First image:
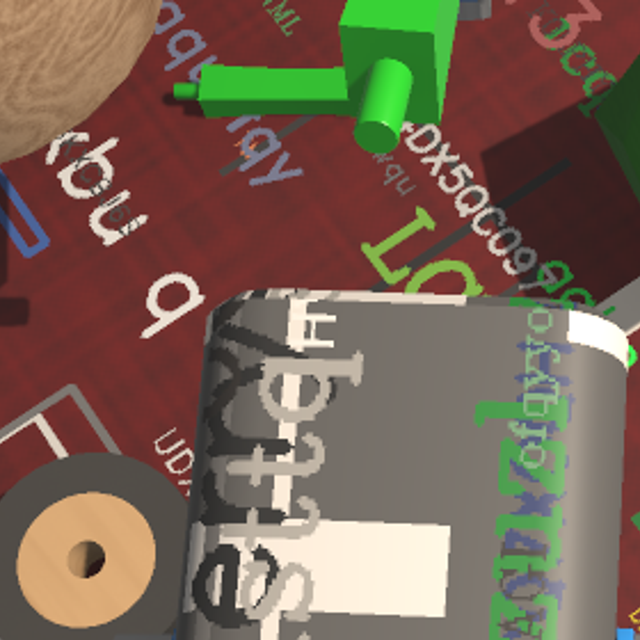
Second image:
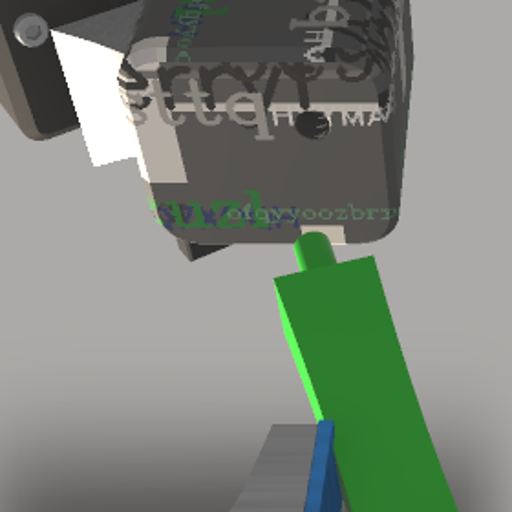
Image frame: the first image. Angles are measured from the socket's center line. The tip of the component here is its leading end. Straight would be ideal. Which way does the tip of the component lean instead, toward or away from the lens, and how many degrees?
Toward the lens, 17.7°
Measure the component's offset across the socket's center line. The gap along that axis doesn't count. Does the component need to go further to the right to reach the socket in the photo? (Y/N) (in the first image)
Y
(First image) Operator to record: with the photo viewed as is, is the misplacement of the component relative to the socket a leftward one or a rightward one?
Leftward
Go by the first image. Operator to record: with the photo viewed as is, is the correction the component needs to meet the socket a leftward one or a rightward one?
Rightward
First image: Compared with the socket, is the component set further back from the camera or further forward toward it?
Further back
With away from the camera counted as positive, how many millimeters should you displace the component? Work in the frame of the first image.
-2.8 mm
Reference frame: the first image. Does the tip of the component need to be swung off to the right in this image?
Yes.
